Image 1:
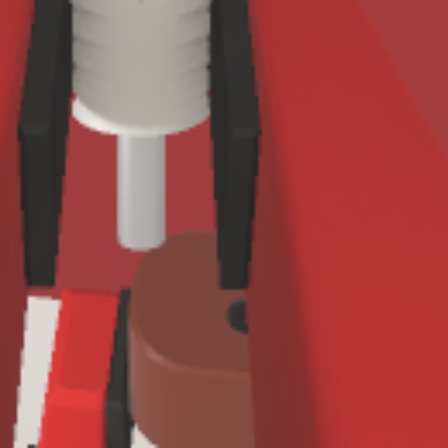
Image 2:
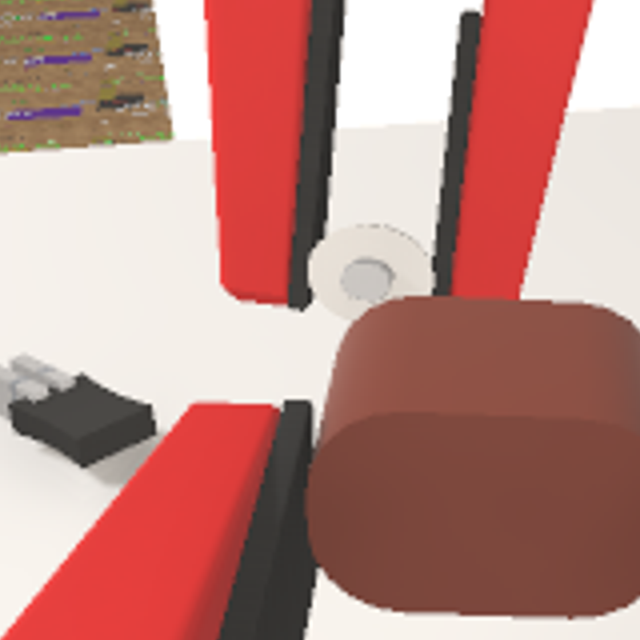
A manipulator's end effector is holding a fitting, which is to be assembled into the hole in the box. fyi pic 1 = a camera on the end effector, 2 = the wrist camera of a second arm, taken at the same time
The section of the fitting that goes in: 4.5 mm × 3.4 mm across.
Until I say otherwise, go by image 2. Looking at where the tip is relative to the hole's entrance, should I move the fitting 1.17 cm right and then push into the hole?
Not yet. Swing the fitting's tail end 22° toward the camera, pivoting on its tip. Twist it 6° clockwise, as seen from its tail end. Then make that move, and slide it straight in.

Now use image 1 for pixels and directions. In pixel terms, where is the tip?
(141, 239)

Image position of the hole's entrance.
(251, 316)

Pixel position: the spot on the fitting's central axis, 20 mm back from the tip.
(141, 54)

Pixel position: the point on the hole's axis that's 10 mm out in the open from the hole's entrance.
(259, 265)

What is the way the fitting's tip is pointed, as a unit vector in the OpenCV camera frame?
[-0.02, 0.89, 0.45]

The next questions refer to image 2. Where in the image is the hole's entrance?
(489, 373)

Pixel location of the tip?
(365, 281)

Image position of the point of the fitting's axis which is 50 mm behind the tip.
(380, 264)

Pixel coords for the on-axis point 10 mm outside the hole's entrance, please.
(492, 321)

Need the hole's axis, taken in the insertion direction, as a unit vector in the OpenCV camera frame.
[0.01, 0.57, -0.82]

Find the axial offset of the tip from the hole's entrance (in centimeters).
1.46 cm

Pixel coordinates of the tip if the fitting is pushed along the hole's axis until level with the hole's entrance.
(349, 354)

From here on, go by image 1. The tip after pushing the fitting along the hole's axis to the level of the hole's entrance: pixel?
(140, 316)
